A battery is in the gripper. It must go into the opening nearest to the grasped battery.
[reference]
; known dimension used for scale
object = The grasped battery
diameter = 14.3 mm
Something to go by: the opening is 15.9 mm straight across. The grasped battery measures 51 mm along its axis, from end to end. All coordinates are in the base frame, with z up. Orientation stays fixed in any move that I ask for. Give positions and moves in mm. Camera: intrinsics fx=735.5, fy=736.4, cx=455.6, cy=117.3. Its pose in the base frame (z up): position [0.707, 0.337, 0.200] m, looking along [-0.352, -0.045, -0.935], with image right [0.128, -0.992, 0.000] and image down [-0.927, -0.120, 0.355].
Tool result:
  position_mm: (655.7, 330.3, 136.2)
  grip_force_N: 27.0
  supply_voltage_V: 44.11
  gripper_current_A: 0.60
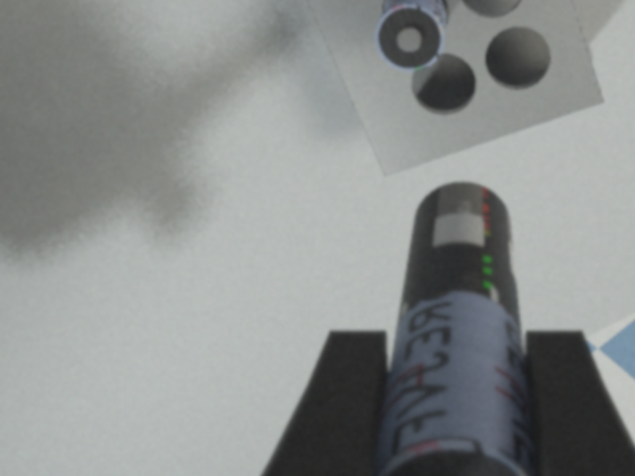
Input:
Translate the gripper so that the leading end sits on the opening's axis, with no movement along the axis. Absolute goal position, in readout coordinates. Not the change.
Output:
(652.1, 333.7, 136.2)
